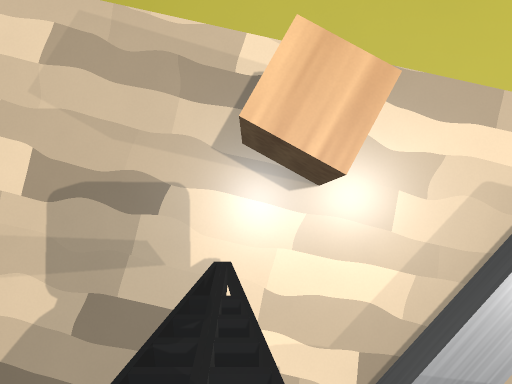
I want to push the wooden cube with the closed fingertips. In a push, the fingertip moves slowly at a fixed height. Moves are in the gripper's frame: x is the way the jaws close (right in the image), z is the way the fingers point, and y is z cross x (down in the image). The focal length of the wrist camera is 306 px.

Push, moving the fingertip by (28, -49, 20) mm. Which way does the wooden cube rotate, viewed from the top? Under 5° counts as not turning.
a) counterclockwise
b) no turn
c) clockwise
b
